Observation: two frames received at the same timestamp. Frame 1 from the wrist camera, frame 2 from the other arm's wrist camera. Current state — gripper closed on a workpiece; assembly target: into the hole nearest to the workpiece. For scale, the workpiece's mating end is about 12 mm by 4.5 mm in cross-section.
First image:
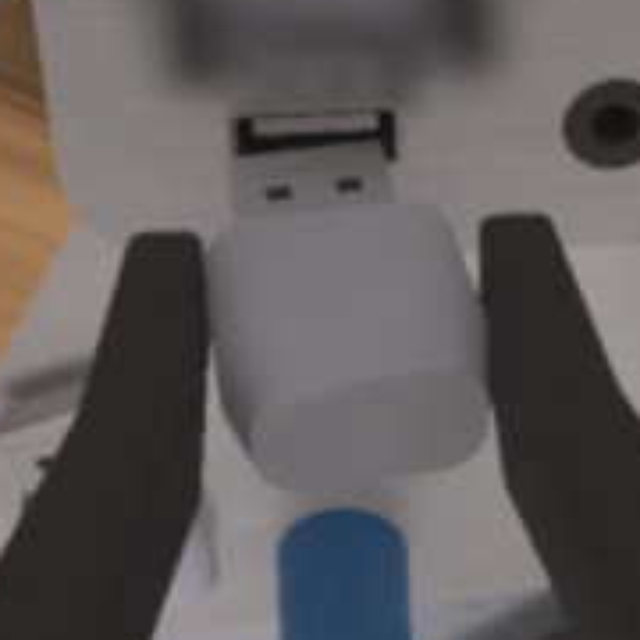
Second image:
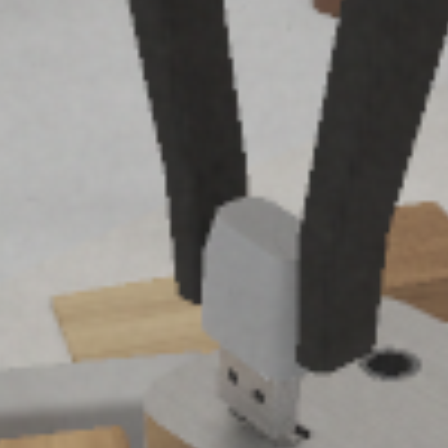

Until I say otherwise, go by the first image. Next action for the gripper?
Swing the workpiece's rear end 8° left, pivoting on its tip. Shift the workpiece 1.0 mm right and 1.7 mm towards the camera. Then slide it straight in.
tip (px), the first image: (304,172)
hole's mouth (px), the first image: (316,139)
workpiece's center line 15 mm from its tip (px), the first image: (334,289)
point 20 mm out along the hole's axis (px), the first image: (321,297)
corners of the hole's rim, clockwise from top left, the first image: (233,116), (396,108), (397,162), (238,170)
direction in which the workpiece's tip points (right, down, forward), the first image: [-0.16, -0.51, 0.84]
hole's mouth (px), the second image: (270,423)
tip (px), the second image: (256,413)
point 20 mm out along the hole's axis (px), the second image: (268,295)
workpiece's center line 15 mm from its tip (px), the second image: (263,324)
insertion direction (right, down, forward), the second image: [-0.05, 0.81, 0.59]
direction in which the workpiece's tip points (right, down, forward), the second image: [-0.13, 0.74, 0.66]
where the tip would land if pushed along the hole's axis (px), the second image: (256,424)
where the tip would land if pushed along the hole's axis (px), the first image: (304,158)
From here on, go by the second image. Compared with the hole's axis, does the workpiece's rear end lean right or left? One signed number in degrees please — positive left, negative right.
-5
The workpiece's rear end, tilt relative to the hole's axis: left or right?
right
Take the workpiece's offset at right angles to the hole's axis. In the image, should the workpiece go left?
No
